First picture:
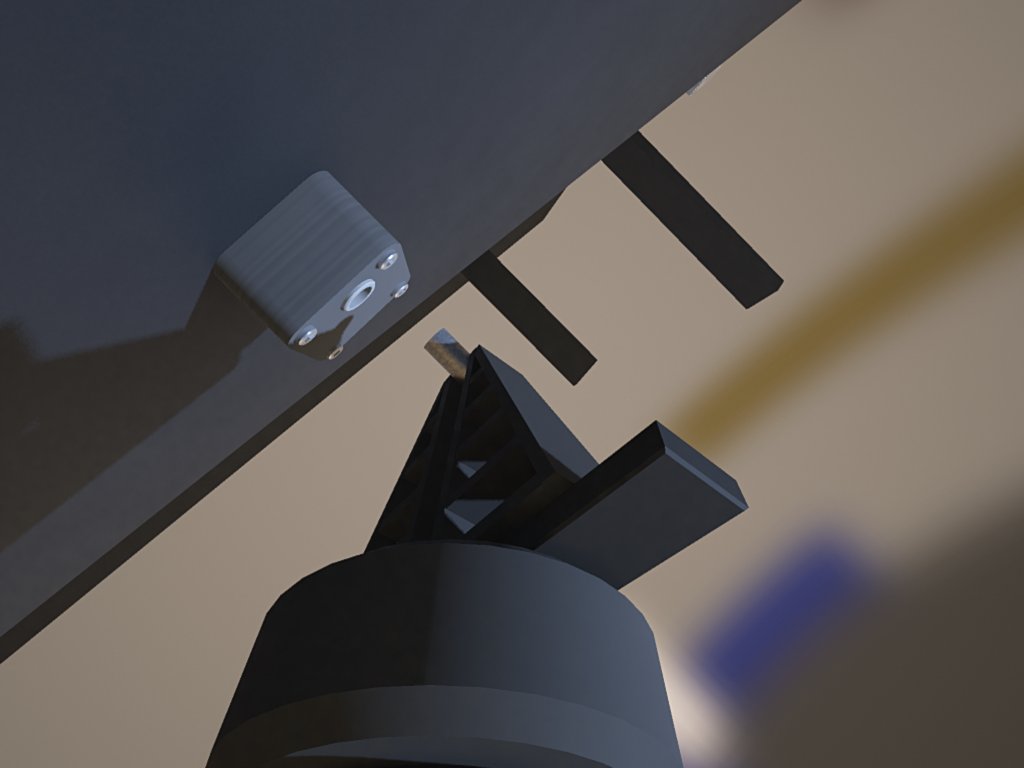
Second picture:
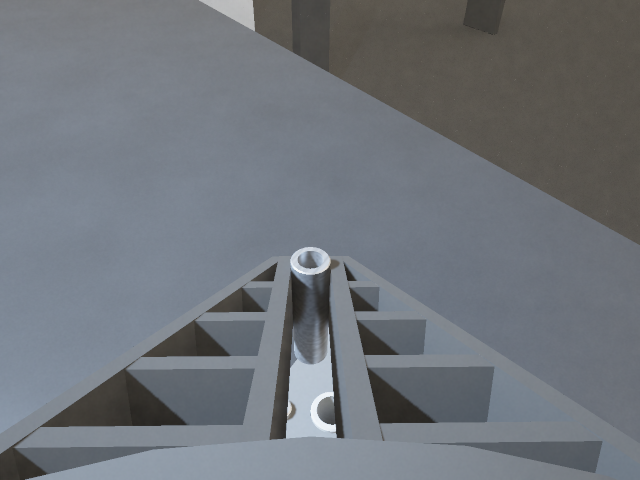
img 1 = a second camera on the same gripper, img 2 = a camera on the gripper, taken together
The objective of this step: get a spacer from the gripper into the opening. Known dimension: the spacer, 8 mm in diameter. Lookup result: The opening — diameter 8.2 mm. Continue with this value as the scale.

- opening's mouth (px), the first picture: (360, 297)
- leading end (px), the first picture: (434, 337)
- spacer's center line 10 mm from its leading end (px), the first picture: (459, 363)
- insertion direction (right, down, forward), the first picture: [-0.71, -0.71, -0.03]
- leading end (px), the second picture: (310, 350)
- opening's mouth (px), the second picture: (332, 410)
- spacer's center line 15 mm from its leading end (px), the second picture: (310, 308)
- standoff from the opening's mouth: 22.1 mm
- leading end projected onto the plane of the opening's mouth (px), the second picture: (311, 400)
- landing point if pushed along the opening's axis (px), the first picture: (377, 281)

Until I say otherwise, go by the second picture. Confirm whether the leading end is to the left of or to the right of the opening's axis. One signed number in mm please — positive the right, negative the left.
-5.7

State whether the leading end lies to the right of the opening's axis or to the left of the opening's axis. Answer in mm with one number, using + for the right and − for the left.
-5.7

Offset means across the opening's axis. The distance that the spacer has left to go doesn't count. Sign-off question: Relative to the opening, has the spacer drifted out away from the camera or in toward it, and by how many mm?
Out away from the camera, 2.8 mm

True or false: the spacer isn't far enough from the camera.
False
